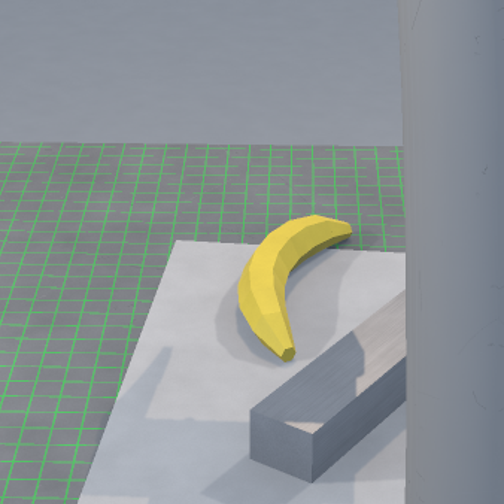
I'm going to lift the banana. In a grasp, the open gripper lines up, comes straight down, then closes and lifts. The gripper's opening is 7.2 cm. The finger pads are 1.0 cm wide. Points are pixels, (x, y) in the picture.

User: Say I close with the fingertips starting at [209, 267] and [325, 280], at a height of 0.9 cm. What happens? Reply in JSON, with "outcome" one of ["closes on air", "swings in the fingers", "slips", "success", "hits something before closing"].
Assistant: {"outcome": "success"}
